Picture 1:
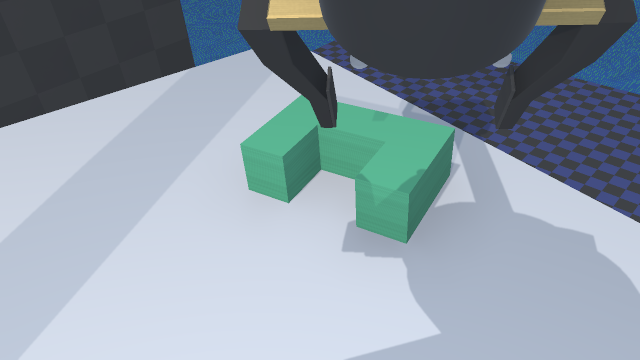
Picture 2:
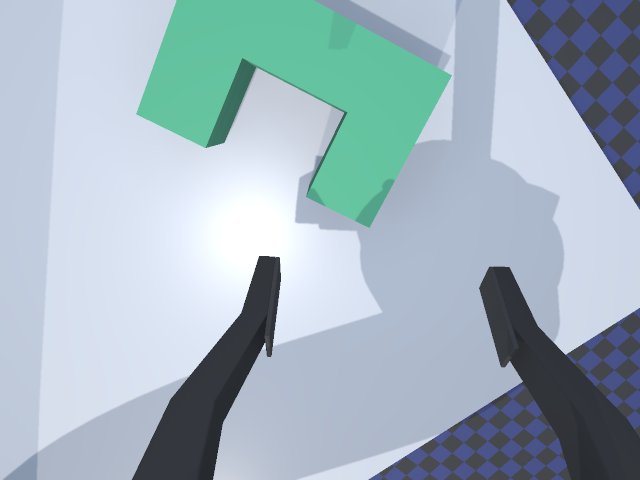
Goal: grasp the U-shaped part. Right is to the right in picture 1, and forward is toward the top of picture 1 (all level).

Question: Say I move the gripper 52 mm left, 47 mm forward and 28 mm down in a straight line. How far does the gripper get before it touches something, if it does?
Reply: All the way
